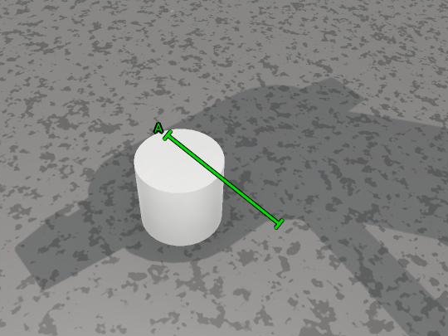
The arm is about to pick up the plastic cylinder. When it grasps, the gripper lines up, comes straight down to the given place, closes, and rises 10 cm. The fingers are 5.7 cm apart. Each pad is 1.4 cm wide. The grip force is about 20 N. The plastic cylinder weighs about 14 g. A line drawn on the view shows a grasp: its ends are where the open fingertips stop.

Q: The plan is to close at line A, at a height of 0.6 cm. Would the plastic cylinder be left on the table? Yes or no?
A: Yes
